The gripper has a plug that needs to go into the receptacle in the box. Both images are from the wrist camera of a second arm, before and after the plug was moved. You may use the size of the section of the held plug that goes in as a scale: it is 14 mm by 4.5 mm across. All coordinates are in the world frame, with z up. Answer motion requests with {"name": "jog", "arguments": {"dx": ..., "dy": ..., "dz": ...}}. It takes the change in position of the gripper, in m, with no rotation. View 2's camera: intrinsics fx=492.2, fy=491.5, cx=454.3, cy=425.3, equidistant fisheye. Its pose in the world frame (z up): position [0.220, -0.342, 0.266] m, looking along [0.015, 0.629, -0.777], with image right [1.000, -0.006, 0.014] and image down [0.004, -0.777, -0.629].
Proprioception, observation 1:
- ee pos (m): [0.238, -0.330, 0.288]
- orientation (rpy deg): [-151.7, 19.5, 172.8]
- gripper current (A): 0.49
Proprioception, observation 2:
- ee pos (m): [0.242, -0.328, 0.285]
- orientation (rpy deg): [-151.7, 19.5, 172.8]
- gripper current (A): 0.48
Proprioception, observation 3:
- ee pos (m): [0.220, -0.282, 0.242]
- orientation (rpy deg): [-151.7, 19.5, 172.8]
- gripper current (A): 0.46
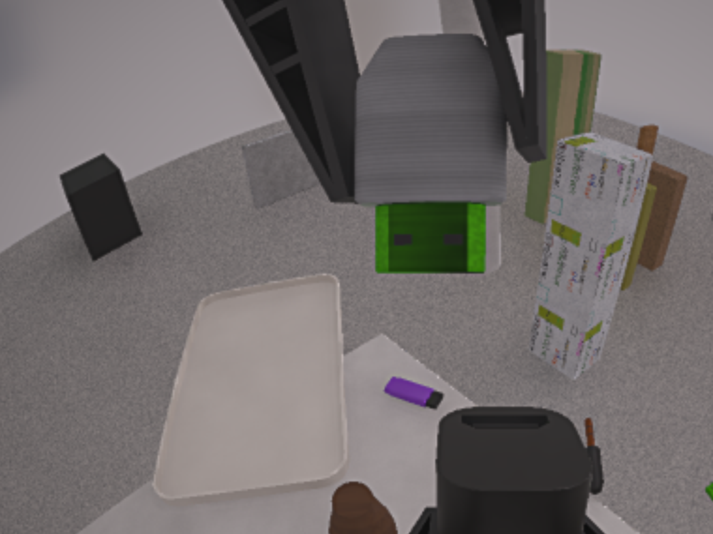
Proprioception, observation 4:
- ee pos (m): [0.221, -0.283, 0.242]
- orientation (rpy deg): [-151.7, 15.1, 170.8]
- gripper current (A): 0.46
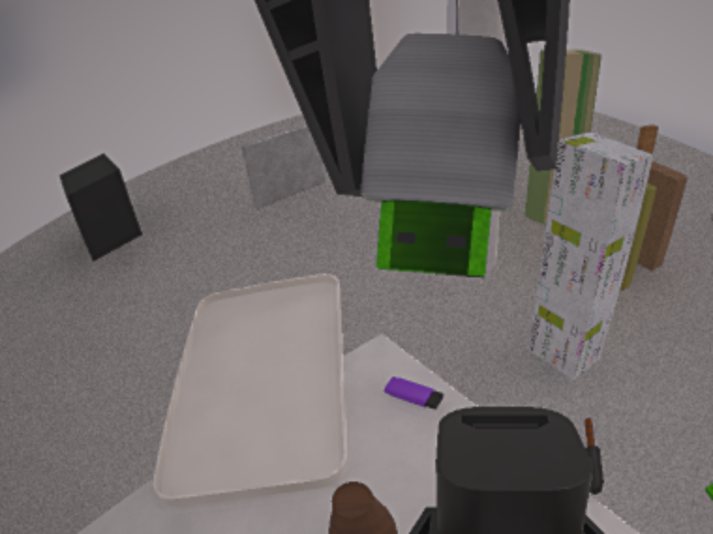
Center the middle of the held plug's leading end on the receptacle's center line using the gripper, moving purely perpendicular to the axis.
{"name": "jog", "arguments": {"dx": 0.012, "dy": 0.010, "dz": -0.004}}

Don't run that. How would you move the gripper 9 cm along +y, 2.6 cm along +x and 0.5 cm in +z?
{"name": "jog", "arguments": {"dx": 0.026, "dy": 0.090, "dz": 0.005}}
